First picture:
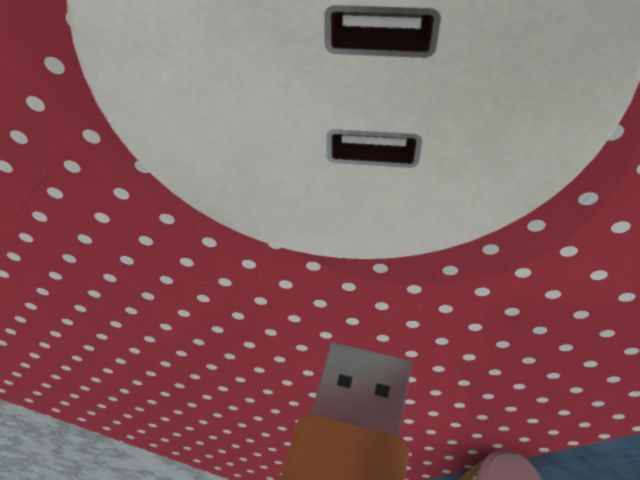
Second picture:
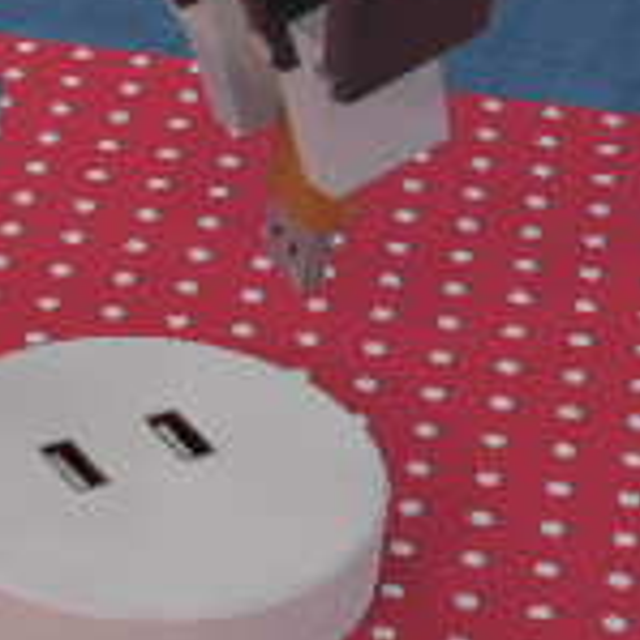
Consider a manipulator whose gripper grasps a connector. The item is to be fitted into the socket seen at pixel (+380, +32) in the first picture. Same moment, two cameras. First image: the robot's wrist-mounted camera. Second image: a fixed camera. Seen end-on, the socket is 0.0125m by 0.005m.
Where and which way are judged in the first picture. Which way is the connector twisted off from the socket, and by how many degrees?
Clockwise, 2°

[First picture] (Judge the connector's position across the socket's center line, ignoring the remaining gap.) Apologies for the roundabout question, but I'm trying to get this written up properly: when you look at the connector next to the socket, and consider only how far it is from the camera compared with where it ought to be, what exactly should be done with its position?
Move it closer to the camera

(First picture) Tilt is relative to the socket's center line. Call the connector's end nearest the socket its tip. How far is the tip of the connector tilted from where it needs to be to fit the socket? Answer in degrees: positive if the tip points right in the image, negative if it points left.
+8°

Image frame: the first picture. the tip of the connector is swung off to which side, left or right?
right
